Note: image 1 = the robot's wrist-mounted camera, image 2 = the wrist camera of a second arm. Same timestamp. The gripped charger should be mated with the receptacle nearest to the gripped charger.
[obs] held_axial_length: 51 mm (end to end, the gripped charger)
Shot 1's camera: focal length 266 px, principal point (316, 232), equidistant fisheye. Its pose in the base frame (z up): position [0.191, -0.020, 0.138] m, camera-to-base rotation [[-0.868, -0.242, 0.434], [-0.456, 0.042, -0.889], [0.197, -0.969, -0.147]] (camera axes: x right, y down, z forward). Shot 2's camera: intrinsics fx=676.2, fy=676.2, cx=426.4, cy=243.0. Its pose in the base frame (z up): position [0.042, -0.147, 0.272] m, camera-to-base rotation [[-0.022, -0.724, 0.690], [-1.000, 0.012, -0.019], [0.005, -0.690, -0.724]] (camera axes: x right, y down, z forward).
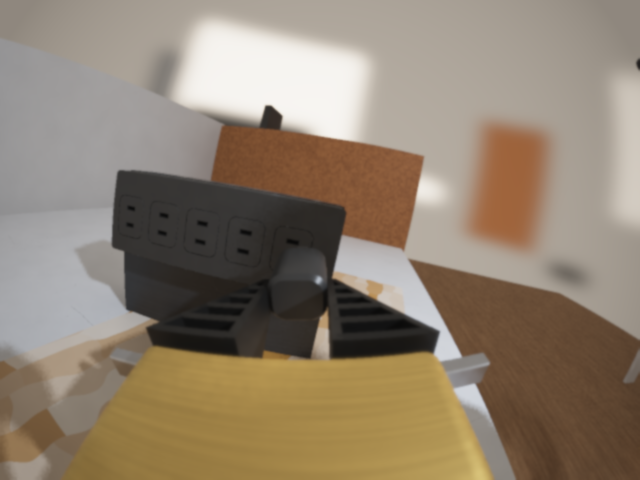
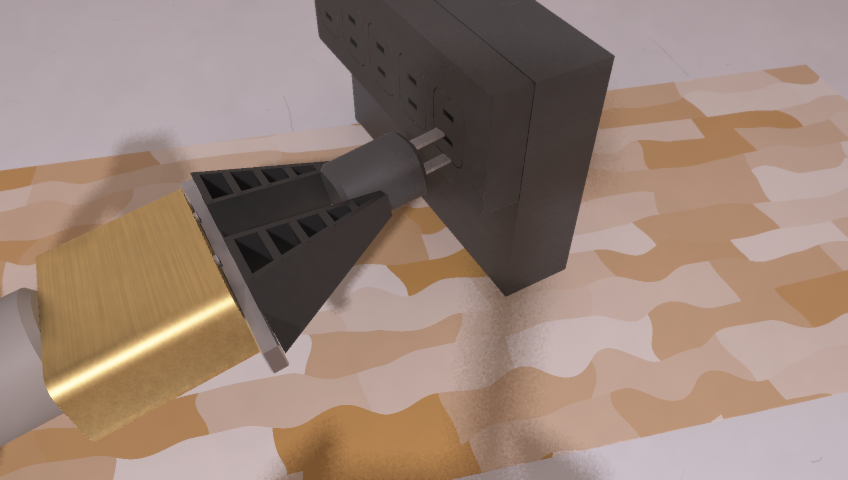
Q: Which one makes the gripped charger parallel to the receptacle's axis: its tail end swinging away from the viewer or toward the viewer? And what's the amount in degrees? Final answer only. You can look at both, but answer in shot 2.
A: toward, 6°
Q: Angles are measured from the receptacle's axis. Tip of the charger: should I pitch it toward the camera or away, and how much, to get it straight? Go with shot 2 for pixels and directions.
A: Away, 6°
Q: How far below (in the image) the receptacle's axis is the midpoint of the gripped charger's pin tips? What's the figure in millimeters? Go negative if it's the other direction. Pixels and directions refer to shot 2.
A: 5.7
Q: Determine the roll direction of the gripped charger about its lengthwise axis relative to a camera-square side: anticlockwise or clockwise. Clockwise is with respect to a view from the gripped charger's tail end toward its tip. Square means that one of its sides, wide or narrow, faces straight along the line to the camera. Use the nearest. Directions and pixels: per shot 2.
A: clockwise
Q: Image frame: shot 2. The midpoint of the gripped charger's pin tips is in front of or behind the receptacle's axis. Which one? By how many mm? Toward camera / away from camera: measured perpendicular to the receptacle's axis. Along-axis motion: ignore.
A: in front, 6.1 mm
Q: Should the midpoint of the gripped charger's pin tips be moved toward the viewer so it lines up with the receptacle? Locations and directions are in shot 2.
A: no
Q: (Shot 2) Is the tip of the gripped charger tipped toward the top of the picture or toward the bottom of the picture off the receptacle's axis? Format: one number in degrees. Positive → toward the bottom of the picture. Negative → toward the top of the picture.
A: -7
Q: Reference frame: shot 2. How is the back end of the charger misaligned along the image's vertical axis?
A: Tilted down
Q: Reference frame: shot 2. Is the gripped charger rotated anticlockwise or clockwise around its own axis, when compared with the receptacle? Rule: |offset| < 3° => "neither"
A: anticlockwise
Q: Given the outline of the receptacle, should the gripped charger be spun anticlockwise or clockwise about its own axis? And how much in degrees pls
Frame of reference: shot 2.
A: clockwise, 13°
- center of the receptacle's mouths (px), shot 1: (291, 251)
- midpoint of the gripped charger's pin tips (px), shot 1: (303, 256)
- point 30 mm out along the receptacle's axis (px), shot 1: (286, 264)
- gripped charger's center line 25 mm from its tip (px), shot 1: (300, 275)
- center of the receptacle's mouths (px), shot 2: (447, 128)
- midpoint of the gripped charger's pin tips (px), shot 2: (444, 144)
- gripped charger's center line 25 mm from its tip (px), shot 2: (392, 170)
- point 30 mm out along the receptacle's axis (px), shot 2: (385, 150)
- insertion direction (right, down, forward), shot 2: [0.87, -0.36, 0.35]
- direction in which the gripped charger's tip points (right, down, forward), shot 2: [0.86, -0.46, 0.24]
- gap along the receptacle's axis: 6.6 mm
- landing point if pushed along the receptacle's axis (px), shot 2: (458, 139)
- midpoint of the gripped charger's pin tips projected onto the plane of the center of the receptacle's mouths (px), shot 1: (303, 254)
